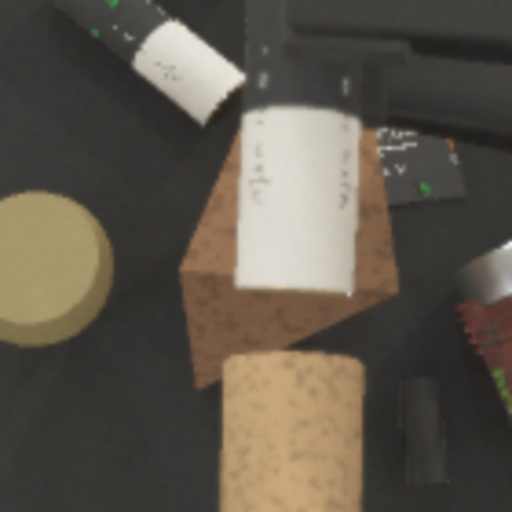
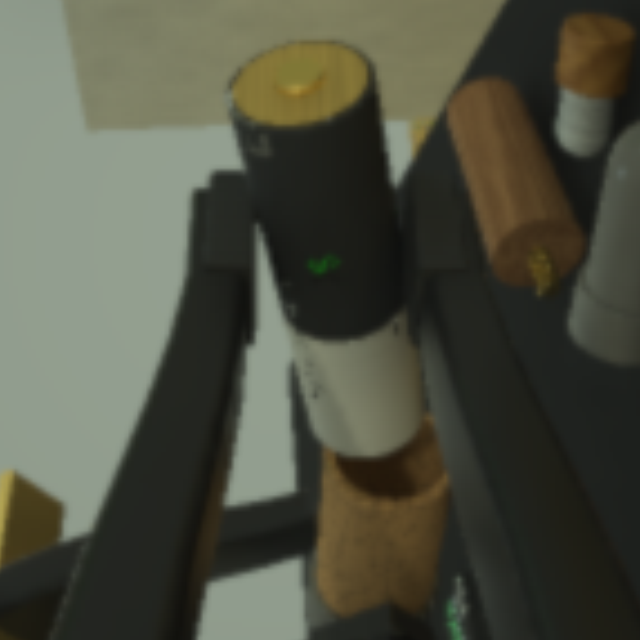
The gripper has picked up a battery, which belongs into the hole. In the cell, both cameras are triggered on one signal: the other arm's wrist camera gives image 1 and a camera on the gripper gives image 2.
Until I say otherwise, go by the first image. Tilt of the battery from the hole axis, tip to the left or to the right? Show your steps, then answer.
Tip at (294, 291)
30 mm back along its center line: (301, 106)
If it were straight, that would be at (295, 116)
The difference has a component of 6.1 px to the right
At about 6.28 px/mm, that's 6.1 / 6.28 = 1.0 mm
Its tail end leans asin(1.0 / 30) = 2° that way, so its tip points to the left
Answer: Left
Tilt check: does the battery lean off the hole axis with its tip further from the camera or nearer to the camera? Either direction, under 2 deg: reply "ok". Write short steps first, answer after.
Tip at (294, 291)
30 mm back along its center line: (301, 106)
If it were straight, that would be at (295, 116)
The difference has a component of 13.3 px nearer to the camera
At about 2.39 px/mm, that's 13.3 / 2.39 = 5.6 mm
Its tail end leans asin(5.6 / 30) = 11° that way, so its tip points further from the camera
Answer: Further
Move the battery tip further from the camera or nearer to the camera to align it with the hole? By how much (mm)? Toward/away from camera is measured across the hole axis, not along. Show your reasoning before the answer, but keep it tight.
The first image: tip at (294, 291), hole at (293, 362)
The second image: tip at (367, 411), hole at (391, 453)
Let g be the gap along the axis, d the offset away from the first image's camera, and s the offset to the right in the first image
s ≈ -0.1 mm
In the first image it looks 11.2 mm out along the axis: 0.99 g - 0.15 d = 11.2
In the second image it looks -4.7 mm across the axis (right is positive): 0.99 d + 0.12 s = -4.7
Solving: g = 10.6 mm, d = -4.7 mm
Answer: 4.7 mm further
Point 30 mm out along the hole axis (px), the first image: (295, 185)
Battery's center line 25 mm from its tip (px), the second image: (346, 306)
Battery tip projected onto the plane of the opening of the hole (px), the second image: (363, 452)
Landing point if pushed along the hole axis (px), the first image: (293, 357)
